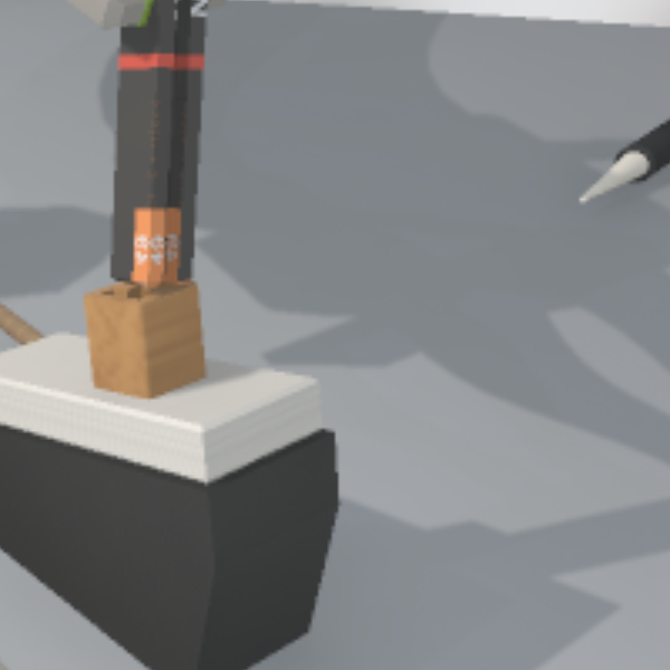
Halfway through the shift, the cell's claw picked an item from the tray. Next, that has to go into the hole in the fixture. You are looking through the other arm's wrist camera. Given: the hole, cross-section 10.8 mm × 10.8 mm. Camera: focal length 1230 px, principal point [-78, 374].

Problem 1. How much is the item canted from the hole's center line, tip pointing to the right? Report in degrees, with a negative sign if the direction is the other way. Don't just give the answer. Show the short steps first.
Tip at [150, 282]
30 mm back along its center line: [158, 115]
If it were straight, that would be at [134, 118]
The difference has a component of 24.6 px to the right
At about 5.72 px/mm, that's 24.6 / 5.72 = 4.3 mm
Its back end leans asin(4.3 / 30) = 8° that way, so its tip points to the left
Answer: -8
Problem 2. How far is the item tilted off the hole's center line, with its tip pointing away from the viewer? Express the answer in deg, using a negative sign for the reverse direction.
-7
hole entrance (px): [139, 289]
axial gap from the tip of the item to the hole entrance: 1.5 mm
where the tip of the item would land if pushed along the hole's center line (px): [151, 289]
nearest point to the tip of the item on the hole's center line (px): [139, 281]
